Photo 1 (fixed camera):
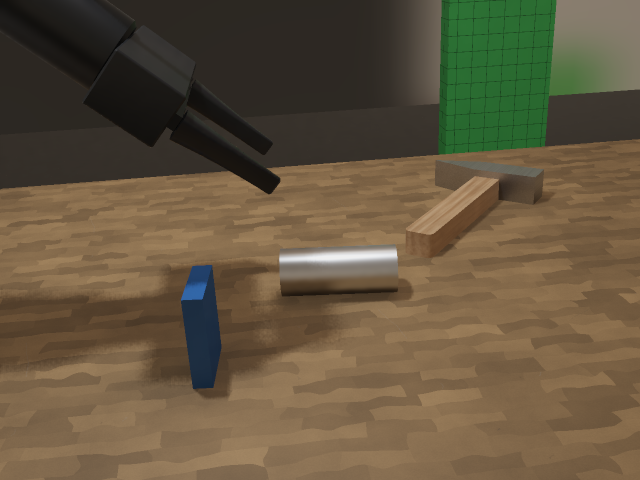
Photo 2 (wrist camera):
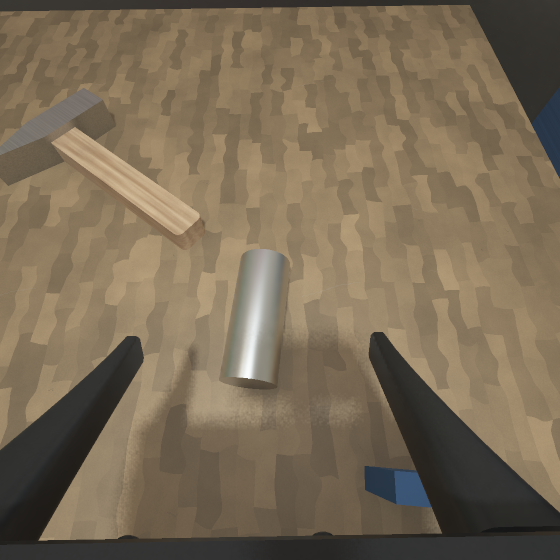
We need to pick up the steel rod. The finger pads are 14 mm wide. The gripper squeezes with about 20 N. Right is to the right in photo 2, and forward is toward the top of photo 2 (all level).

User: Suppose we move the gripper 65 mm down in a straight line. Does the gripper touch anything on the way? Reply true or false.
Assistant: false
